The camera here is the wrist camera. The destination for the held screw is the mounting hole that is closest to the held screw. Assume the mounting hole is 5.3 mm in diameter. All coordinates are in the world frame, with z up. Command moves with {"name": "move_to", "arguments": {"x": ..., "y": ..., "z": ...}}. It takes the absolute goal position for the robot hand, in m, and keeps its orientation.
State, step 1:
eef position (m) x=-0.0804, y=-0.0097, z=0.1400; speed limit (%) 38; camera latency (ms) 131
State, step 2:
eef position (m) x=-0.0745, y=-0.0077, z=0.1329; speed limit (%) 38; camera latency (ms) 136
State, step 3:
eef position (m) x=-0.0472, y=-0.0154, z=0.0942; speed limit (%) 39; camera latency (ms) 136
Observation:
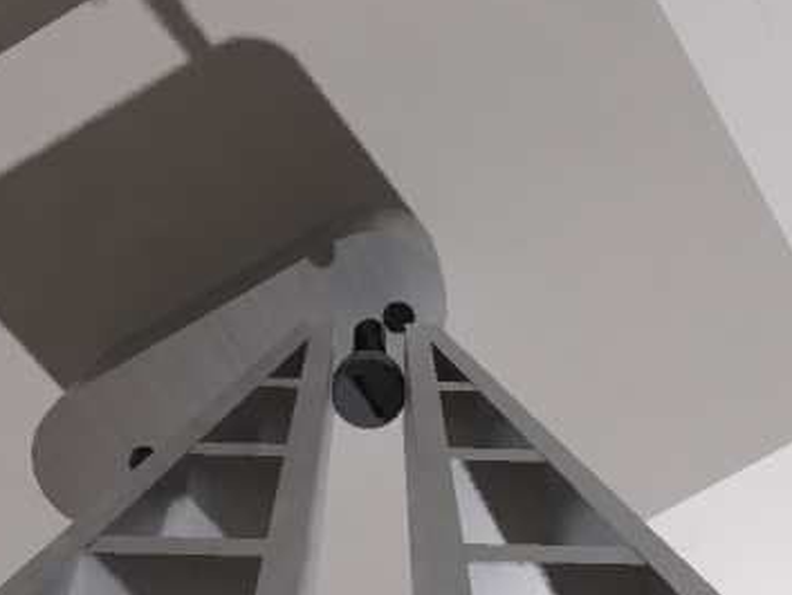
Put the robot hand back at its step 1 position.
{"name": "move_to", "arguments": {"x": -0.0804, "y": -0.0097, "z": 0.1400}}
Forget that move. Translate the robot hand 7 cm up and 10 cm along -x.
{"name": "move_to", "arguments": {"x": -0.1472, "y": -0.0154, "z": 0.1642}}
